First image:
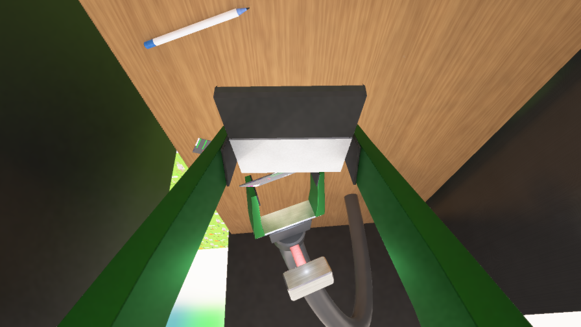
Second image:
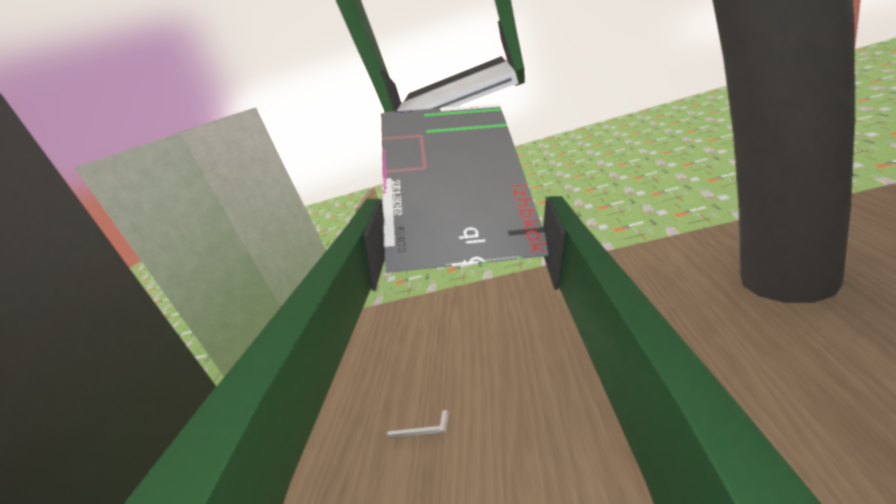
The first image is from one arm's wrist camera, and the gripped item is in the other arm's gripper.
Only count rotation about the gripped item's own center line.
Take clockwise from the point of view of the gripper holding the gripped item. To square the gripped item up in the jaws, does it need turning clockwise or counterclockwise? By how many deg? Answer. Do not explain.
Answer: Counterclockwise, 2°
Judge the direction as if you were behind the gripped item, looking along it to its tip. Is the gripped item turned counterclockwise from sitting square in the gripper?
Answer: No
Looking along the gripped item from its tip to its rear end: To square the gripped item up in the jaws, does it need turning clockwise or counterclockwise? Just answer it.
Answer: Clockwise
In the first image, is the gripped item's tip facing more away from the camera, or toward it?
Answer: Toward
